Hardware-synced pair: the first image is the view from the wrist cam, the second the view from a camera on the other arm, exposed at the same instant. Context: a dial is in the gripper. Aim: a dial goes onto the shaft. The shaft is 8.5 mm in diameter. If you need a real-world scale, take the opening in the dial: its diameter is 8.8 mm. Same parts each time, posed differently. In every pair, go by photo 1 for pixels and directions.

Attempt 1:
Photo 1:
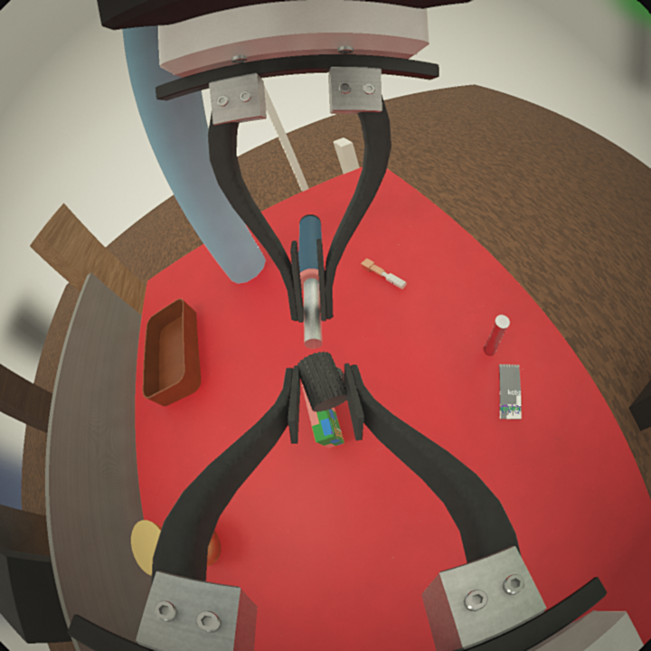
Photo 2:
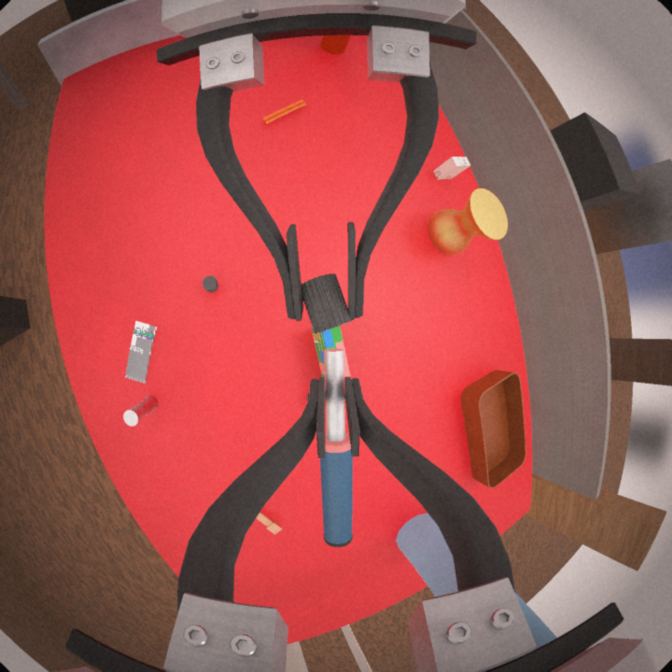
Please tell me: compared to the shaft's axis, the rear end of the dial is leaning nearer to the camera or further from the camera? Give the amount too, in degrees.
5° further

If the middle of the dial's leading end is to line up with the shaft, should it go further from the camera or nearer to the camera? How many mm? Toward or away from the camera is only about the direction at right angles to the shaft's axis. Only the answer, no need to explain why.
0 mm

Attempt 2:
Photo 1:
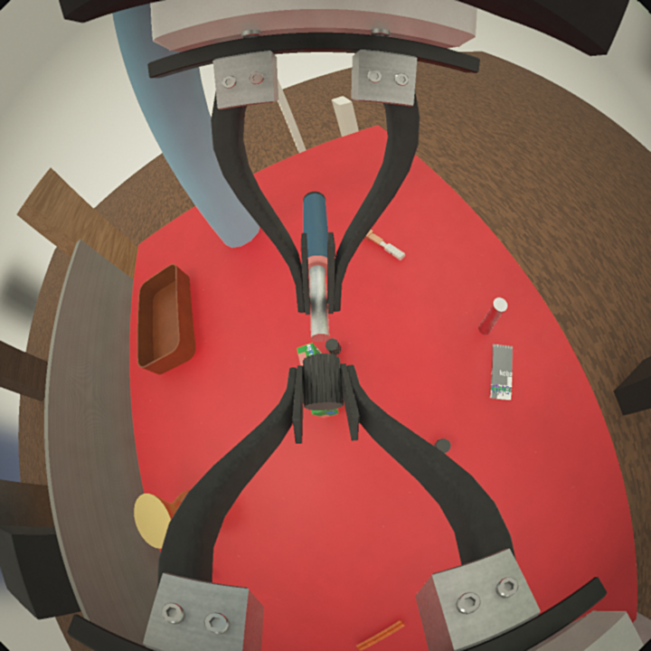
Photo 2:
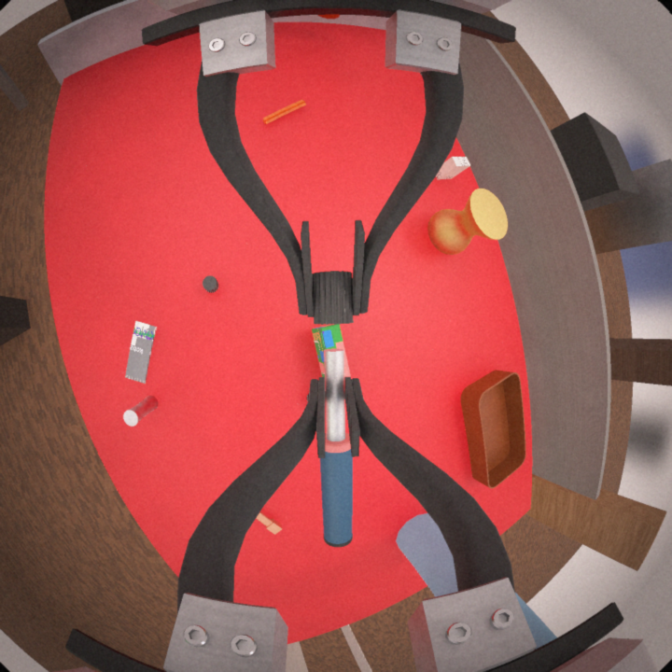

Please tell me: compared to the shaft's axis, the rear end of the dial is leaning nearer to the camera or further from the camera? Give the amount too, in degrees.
0°

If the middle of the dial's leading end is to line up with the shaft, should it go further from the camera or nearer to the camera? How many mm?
0 mm

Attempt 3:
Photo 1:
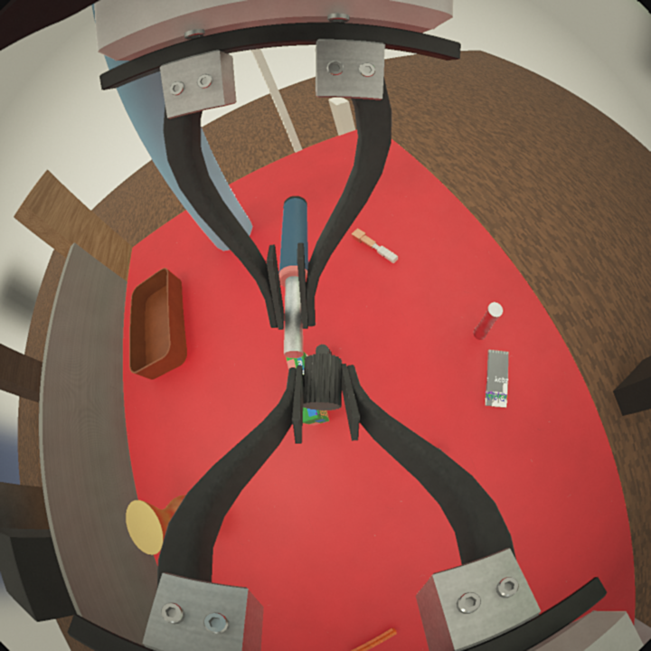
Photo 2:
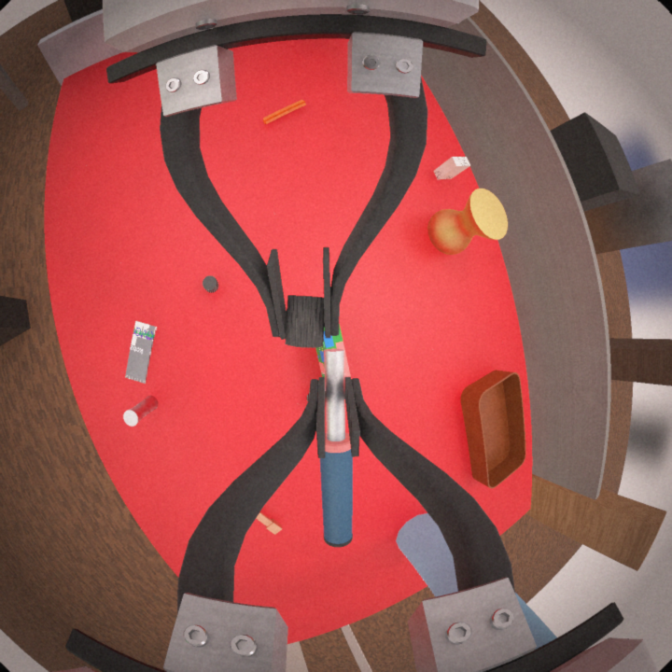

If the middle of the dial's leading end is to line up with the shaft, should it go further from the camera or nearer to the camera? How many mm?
3 mm nearer

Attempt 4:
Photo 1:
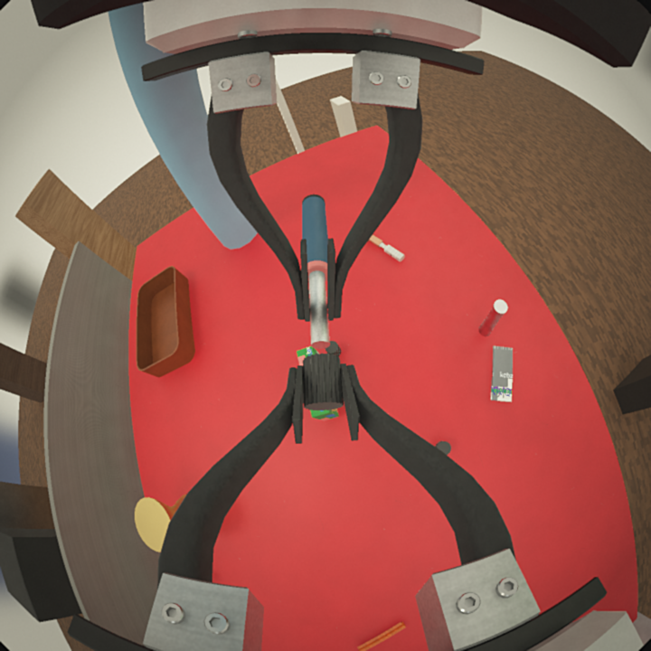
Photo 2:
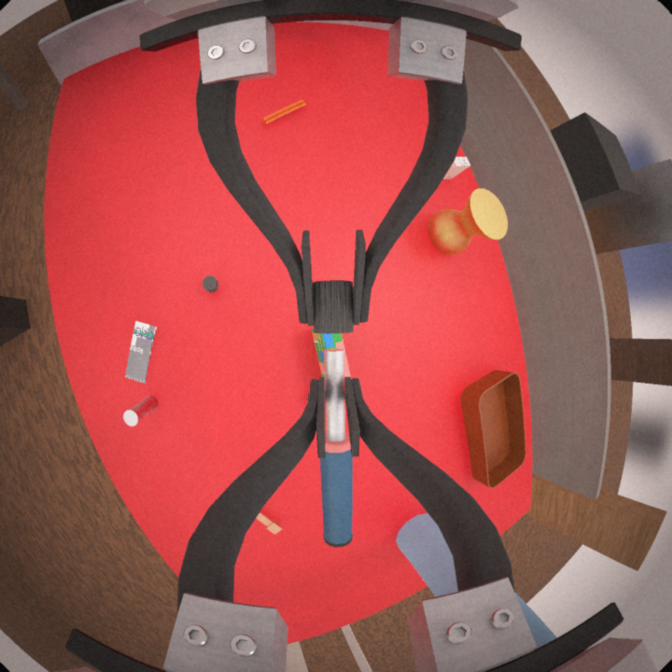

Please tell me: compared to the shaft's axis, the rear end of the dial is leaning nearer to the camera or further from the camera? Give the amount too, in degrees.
0°

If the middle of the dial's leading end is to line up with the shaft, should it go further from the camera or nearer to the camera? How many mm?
0 mm
